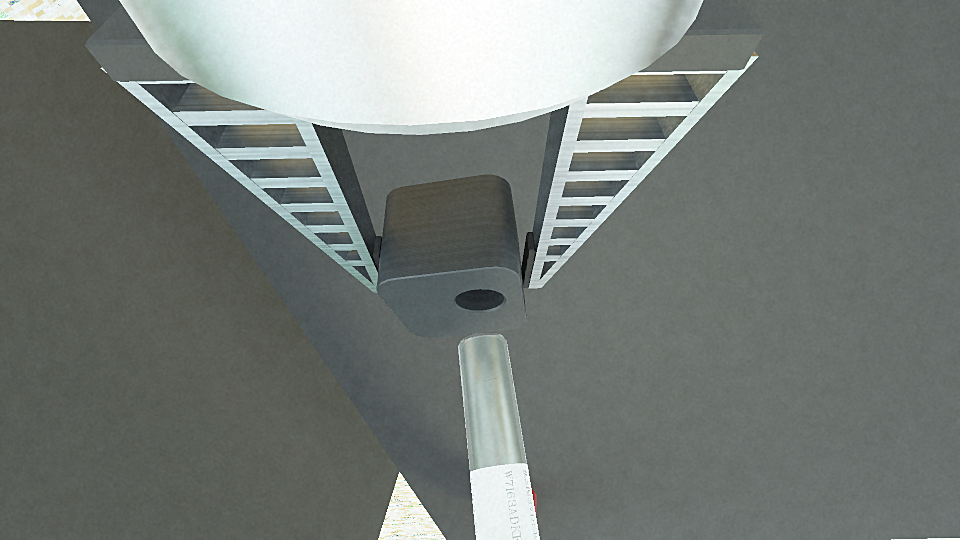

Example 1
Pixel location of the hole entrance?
[479, 301]
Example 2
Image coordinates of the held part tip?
[482, 341]
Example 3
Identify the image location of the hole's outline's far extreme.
[480, 312]
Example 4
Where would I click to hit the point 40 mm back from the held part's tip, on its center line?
[504, 513]
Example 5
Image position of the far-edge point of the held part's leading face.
[482, 349]
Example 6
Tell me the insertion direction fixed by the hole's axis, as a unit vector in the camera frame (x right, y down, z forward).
[-0.04, -0.86, 0.52]
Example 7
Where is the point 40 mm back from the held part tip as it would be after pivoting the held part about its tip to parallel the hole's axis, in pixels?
[489, 515]
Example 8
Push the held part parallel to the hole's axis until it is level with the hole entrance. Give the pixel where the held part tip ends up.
[480, 302]
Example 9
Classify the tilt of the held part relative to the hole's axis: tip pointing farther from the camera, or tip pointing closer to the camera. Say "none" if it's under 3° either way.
none
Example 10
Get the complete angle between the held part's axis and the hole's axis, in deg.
5°
